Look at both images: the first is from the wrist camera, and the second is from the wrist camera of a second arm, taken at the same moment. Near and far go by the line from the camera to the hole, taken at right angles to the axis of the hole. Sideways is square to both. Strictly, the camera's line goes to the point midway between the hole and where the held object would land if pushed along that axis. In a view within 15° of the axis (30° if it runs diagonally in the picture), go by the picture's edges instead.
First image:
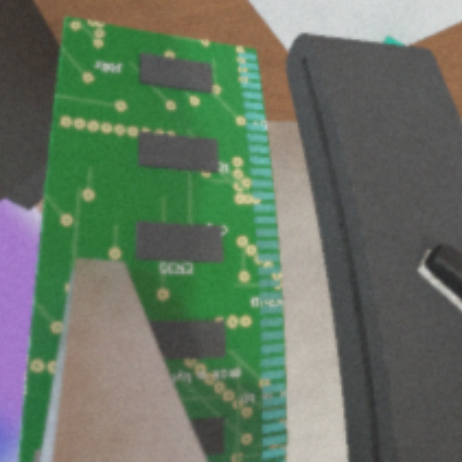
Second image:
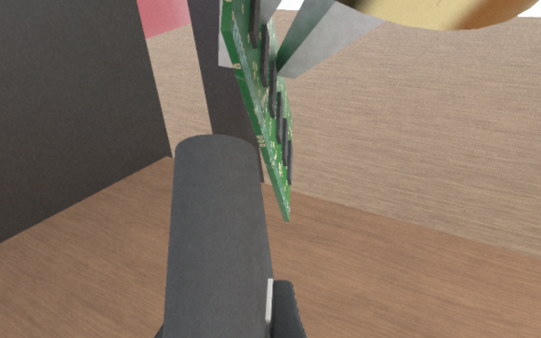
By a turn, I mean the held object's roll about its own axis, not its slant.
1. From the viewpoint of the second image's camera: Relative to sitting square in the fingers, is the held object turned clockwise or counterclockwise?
Counterclockwise
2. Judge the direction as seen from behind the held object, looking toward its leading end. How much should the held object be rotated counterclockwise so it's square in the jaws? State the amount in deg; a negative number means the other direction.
26
